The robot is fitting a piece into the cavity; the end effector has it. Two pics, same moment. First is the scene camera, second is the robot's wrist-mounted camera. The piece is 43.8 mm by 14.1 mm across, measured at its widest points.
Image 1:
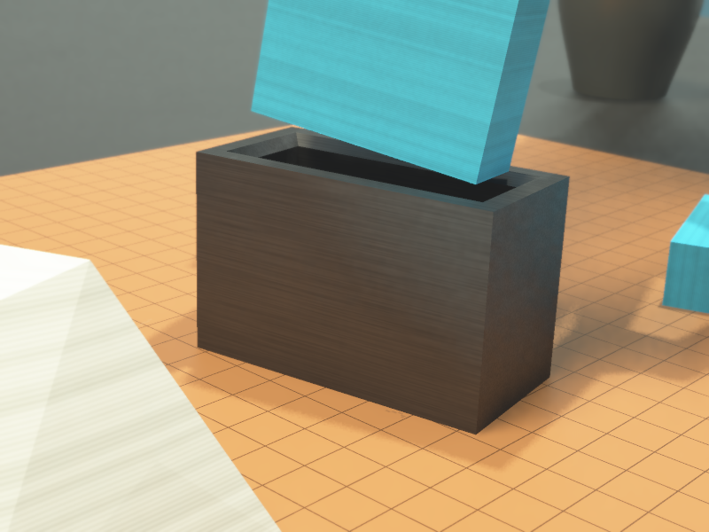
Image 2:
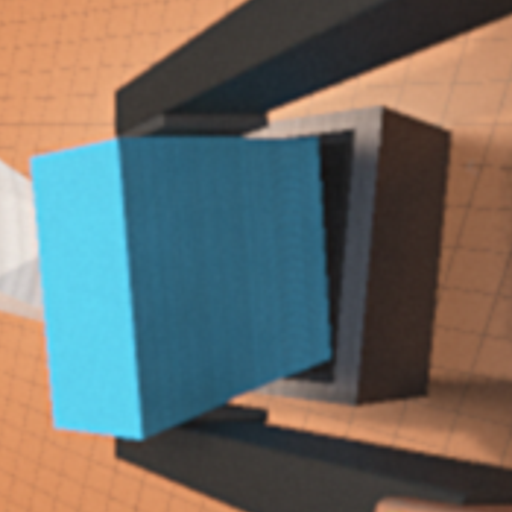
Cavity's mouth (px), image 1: (379, 163)
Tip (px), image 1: (377, 140)
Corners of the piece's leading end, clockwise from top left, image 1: (250, 111), (293, 103), (508, 171), (475, 184)
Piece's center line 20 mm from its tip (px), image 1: (401, 25)
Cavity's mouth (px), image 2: (283, 258)
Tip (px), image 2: (281, 251)
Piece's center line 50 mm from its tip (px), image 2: (156, 277)
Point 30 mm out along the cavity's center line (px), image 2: (206, 251)
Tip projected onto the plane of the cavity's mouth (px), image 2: (290, 252)
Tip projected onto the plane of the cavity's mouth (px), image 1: (377, 161)
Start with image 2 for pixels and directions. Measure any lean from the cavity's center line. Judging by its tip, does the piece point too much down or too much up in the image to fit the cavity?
up
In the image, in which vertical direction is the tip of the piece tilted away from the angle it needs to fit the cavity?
Up
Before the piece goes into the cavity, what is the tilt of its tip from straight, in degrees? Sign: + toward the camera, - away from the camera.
-4°
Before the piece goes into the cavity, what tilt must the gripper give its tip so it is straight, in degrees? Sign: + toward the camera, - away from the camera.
+4°
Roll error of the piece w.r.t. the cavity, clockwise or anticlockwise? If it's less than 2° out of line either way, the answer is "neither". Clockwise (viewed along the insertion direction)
Anticlockwise
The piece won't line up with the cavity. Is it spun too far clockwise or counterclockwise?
It's spun 4° too far counterclockwise.
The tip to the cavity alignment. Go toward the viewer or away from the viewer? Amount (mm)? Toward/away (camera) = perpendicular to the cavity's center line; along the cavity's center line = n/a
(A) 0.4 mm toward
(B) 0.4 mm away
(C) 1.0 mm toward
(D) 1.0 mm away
D
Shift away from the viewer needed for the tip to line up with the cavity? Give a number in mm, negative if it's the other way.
1.0
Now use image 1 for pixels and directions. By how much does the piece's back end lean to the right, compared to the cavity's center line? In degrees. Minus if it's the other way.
9
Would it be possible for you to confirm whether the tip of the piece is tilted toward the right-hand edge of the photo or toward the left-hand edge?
It is tilted toward the left-hand edge.
